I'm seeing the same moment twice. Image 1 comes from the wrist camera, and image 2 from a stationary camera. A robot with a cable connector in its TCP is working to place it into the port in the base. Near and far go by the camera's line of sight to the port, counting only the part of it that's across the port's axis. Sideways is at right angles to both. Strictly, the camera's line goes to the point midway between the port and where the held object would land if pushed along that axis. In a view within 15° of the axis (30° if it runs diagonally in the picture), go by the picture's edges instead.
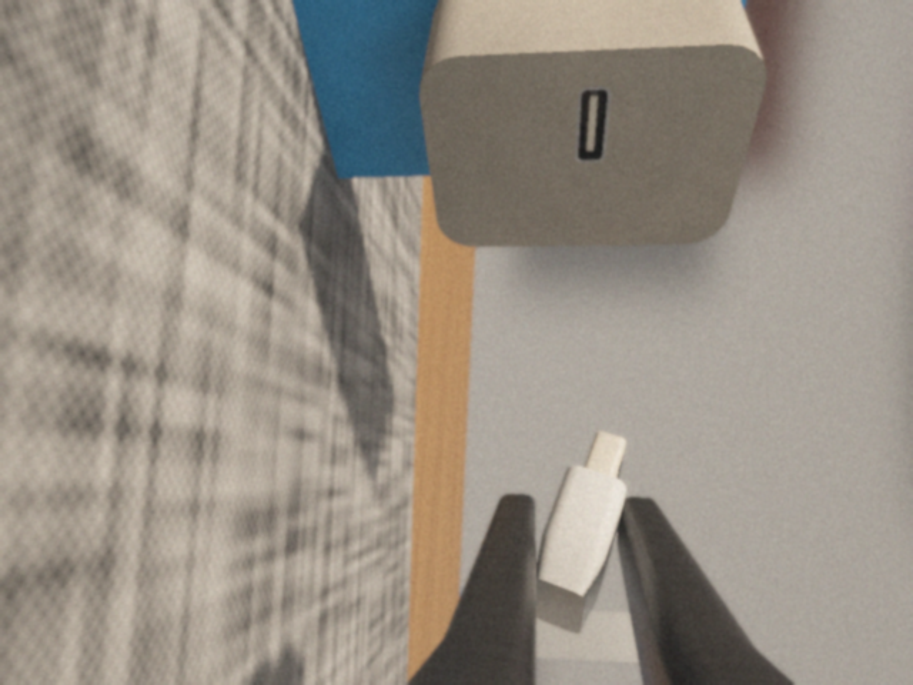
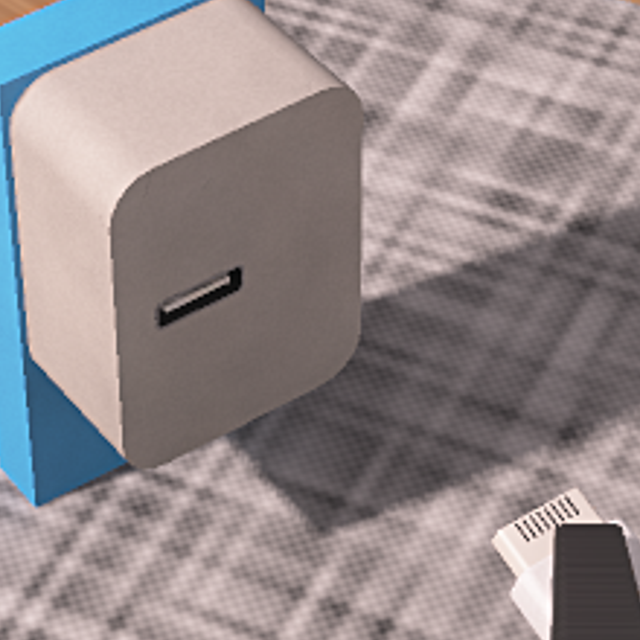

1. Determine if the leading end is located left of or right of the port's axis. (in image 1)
Left
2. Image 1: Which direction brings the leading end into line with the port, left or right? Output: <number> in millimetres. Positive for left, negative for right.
-2.0
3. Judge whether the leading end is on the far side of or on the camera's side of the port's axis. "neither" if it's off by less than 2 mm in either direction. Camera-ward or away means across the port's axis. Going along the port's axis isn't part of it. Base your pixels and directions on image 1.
Far side
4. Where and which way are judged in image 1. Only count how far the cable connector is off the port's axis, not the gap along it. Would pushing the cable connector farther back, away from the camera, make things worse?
Yes
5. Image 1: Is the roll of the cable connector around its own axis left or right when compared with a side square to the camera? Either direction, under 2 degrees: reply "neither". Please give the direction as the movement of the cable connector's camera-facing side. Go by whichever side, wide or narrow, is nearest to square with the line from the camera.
Left
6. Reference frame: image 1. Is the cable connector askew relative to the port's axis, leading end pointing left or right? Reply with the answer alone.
Right
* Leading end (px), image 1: [607, 460]
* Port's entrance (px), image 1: [592, 126]
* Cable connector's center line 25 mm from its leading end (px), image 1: [559, 603]
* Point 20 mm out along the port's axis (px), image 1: [597, 186]
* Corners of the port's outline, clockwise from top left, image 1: [581, 90], [608, 89], [602, 159], [577, 160]
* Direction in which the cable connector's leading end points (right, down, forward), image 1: [0.40, -0.73, 0.55]
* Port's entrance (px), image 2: [199, 297]
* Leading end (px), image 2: [534, 514]
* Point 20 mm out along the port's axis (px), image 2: [267, 364]
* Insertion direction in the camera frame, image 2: [-0.56, -0.53, 0.64]
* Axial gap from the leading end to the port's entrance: 71.6 mm
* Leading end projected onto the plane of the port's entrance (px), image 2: [271, 263]
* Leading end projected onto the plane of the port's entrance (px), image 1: [587, 183]
